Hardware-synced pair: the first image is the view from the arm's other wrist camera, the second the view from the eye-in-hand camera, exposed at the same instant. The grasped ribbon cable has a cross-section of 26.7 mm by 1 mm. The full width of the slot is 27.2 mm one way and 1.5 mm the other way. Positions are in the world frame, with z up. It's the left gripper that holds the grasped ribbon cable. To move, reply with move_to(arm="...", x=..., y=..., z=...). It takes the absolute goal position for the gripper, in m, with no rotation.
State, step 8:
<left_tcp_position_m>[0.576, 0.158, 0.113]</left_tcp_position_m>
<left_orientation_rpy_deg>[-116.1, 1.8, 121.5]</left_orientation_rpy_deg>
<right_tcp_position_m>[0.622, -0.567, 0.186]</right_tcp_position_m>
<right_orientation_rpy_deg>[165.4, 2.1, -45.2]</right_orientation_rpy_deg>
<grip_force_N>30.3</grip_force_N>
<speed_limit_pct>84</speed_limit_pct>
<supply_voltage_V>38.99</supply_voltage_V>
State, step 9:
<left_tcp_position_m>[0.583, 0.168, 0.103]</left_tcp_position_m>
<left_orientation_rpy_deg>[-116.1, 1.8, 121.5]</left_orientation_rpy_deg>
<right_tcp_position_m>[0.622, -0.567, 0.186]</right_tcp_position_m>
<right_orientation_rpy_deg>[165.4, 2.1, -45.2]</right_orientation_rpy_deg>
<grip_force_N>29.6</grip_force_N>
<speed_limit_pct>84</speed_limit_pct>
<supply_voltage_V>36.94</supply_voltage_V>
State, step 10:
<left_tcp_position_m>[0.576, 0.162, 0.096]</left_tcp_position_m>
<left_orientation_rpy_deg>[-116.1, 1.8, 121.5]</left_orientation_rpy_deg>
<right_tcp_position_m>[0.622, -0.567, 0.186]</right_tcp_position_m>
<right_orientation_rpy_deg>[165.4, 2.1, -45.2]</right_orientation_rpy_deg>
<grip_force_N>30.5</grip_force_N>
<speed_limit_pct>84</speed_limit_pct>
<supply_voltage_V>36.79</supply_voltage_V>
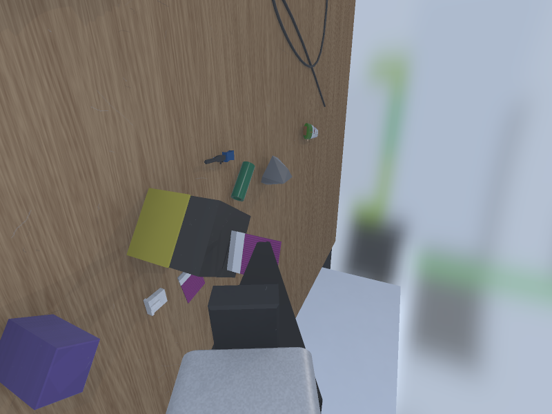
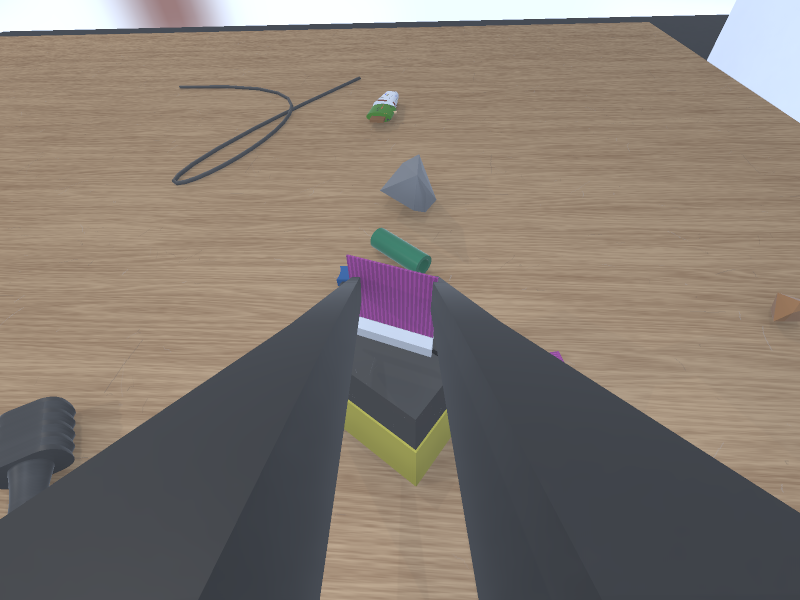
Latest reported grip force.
30.5 N
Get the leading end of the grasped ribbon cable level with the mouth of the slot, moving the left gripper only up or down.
move_to(arm="left", x=0.576, y=0.162, z=0.088)
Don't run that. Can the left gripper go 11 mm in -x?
move_to(arm="left", x=0.565, y=0.162, z=0.096)
